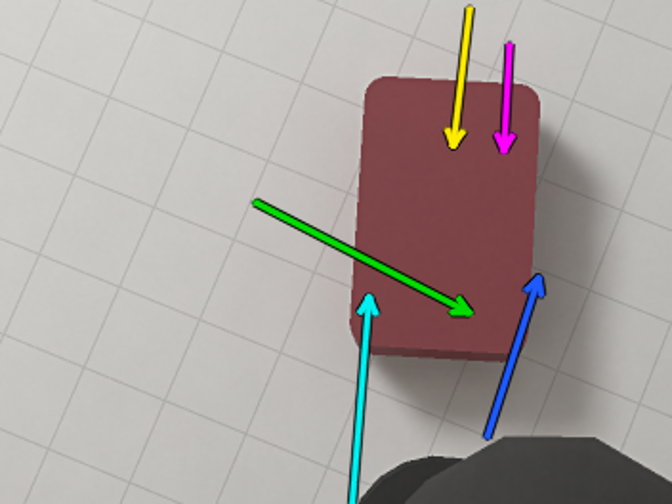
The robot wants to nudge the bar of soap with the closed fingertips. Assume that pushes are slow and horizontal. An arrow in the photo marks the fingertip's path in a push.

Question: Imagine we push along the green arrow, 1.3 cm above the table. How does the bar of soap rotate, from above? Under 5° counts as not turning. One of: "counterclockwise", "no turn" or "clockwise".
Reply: counterclockwise
